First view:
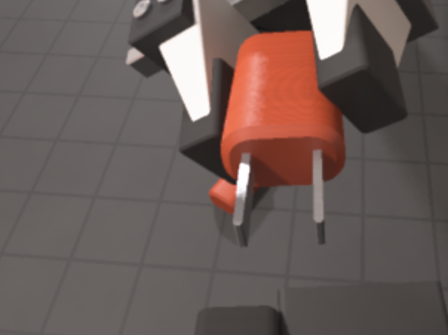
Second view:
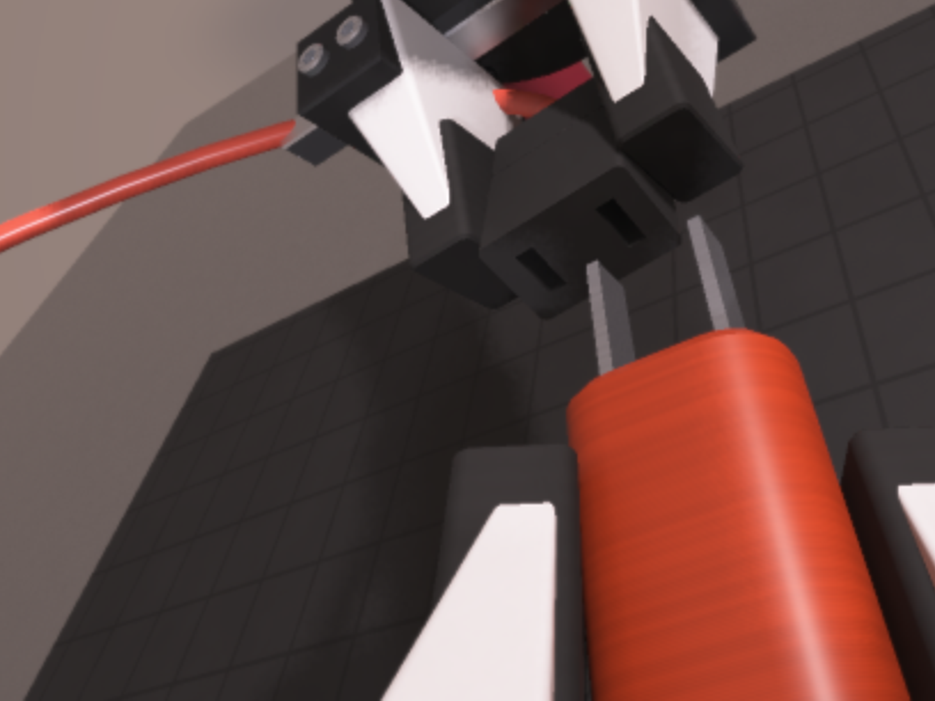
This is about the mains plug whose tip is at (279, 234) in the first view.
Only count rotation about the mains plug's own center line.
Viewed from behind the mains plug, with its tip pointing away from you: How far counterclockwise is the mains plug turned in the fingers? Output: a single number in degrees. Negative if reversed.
28
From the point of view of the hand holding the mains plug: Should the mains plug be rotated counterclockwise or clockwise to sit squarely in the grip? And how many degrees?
Clockwise, 28 deg
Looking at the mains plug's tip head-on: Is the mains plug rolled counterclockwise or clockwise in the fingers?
Clockwise
